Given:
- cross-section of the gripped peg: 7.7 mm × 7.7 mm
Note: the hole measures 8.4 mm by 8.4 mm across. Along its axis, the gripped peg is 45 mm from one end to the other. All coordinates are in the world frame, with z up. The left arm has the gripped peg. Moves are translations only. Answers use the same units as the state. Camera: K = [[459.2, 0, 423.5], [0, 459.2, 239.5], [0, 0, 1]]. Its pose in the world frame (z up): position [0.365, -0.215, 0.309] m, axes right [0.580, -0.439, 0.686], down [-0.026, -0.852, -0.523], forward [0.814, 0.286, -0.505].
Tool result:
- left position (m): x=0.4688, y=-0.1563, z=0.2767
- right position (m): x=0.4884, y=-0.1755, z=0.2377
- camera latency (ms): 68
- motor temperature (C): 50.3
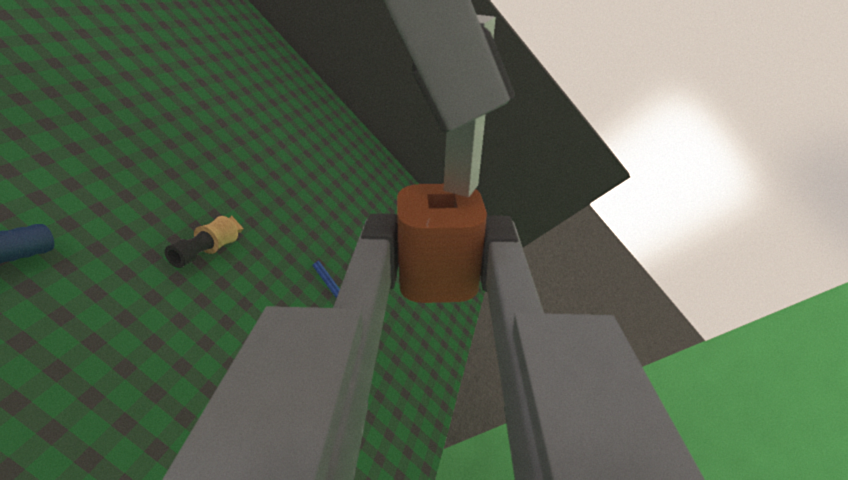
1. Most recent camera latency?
68 ms

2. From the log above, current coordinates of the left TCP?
x=0.4688, y=-0.1563, z=0.2767

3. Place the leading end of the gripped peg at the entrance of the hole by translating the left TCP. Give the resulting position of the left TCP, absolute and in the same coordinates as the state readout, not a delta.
x=0.4672, y=-0.1564, z=0.2700
